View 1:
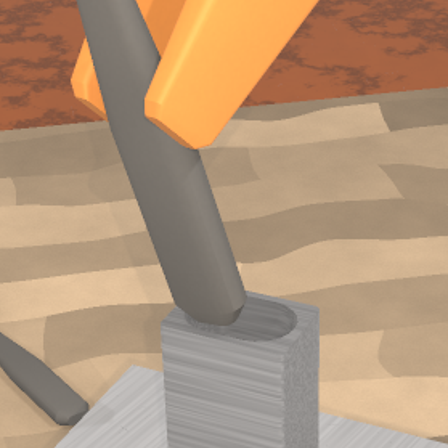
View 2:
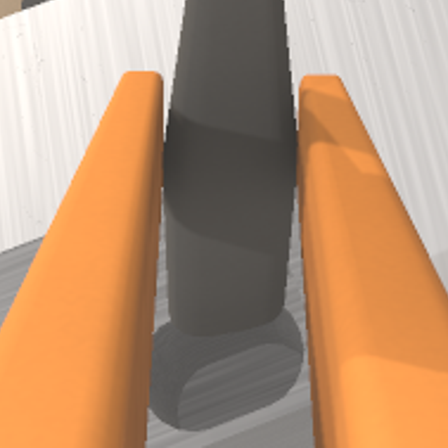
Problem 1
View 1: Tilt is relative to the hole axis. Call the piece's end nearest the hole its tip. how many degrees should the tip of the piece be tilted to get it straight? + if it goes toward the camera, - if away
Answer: +4°

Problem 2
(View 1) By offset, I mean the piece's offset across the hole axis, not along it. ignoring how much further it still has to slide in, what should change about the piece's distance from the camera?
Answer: make it farther

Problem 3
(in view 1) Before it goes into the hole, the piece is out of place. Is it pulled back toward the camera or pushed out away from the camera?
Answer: Pulled back

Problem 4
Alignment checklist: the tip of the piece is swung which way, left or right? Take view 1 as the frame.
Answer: right

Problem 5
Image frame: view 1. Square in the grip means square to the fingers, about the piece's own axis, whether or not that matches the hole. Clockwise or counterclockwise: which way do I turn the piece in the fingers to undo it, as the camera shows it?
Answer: clockwise

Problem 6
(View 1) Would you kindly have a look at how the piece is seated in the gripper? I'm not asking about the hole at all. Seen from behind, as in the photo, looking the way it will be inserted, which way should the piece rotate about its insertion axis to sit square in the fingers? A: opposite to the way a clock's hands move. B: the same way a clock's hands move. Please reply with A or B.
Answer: B

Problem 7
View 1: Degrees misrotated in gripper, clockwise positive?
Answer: -12°

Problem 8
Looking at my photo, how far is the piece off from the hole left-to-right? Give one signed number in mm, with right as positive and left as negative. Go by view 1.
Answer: -4.1 mm

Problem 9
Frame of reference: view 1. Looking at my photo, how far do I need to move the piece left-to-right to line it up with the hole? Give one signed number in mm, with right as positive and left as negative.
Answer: +4.1 mm

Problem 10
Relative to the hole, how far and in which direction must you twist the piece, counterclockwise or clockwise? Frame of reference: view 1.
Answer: Twist it 8° counterclockwise.
